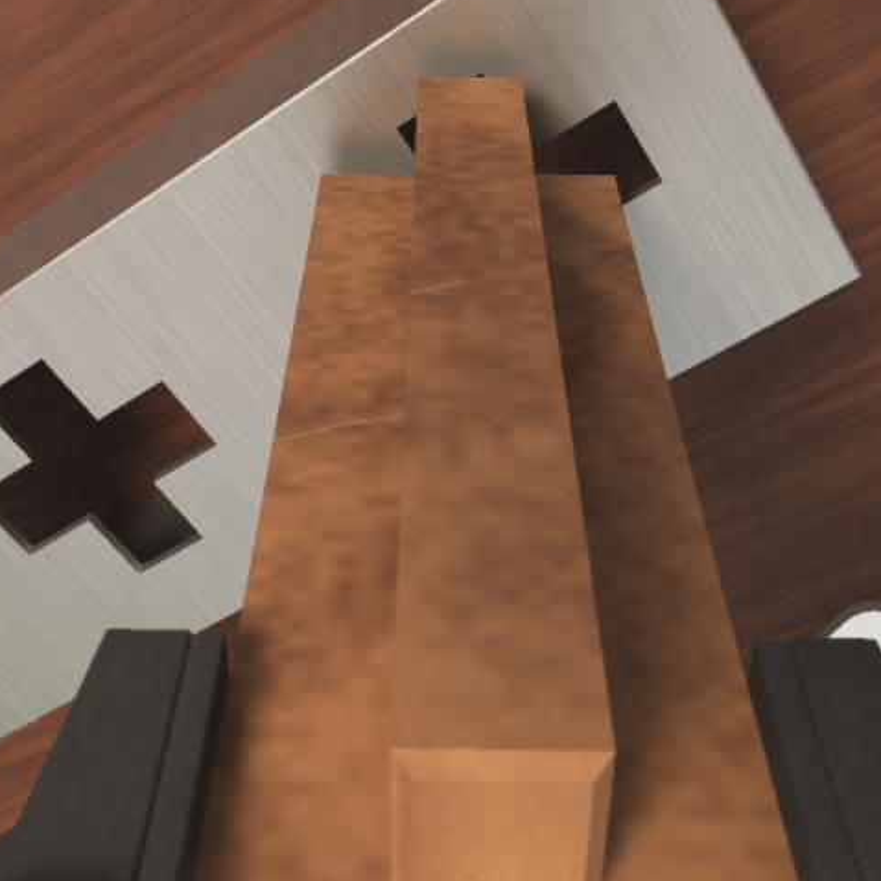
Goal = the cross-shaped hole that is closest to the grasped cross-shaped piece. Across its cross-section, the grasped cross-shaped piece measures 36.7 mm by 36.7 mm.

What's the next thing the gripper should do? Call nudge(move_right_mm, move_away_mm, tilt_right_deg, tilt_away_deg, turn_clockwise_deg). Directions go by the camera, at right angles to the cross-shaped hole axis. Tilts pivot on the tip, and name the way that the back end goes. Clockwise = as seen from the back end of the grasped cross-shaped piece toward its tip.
nudge(6.3, 2.9, 0, 0, -34)
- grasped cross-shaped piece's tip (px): [466, 217]
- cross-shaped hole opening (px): [514, 217]
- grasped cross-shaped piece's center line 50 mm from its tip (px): [472, 414]
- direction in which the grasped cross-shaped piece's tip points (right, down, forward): [0.03, -0.58, 0.82]
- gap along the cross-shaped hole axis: 5.5 mm
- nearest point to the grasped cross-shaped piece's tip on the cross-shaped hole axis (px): [516, 234]
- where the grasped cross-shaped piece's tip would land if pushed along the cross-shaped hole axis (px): [465, 200]
